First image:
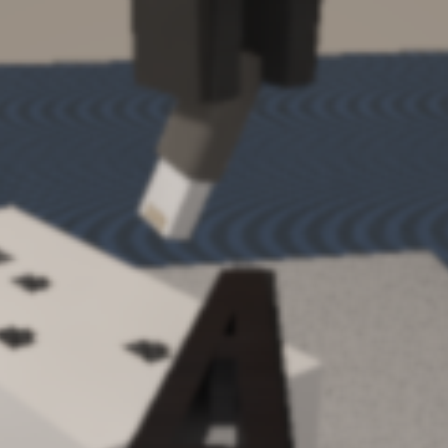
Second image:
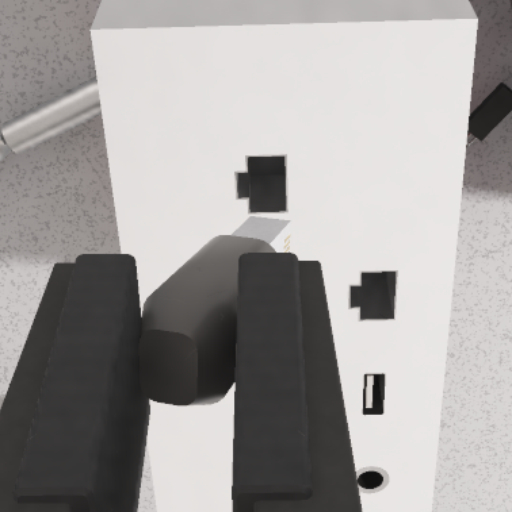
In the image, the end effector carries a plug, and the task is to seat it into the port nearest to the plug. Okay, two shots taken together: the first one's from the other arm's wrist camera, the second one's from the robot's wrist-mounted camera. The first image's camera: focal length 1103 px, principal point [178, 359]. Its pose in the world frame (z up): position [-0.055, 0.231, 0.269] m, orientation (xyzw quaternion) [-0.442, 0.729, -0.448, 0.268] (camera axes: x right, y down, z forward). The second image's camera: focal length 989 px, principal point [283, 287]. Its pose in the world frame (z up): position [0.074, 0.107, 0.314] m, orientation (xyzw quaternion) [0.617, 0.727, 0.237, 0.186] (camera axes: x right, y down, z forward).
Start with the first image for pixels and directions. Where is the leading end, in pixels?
[163, 226]
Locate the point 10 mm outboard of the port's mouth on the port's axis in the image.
[146, 314]
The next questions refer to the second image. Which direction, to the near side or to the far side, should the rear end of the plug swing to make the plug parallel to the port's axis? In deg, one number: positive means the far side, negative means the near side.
14
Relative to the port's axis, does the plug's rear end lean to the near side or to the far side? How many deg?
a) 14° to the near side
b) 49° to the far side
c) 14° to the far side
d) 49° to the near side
a
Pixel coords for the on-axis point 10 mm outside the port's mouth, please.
[267, 211]
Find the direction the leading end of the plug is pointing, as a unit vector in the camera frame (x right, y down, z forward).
[0.26, -0.35, 0.90]
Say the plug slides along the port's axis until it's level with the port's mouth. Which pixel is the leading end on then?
[268, 151]
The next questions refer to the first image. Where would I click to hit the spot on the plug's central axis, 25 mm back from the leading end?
[204, 127]
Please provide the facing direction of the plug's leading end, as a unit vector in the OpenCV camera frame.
[-0.37, 0.82, 0.43]
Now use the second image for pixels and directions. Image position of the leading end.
[270, 252]
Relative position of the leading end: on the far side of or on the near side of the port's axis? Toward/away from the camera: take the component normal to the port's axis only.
Near side
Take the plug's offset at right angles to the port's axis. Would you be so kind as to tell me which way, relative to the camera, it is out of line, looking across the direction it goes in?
Toward the camera
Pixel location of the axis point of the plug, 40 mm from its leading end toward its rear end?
[180, 354]
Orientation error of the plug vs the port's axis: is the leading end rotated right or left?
Right
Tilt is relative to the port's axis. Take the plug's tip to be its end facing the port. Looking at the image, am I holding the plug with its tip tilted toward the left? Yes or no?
No
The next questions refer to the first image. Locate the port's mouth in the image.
[147, 351]
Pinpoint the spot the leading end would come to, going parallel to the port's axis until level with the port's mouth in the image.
[163, 362]
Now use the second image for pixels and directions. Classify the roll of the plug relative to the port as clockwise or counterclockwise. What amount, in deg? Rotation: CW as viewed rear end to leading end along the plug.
Clockwise, 2°
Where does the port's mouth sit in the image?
[267, 184]
